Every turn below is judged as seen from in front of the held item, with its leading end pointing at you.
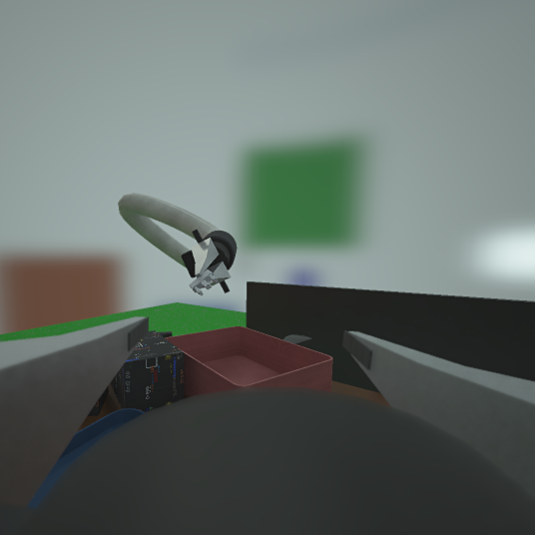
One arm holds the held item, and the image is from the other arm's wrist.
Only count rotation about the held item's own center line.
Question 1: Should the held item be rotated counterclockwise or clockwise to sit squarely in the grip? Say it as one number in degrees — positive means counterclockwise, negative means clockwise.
-11
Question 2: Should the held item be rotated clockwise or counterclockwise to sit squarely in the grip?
Clockwise
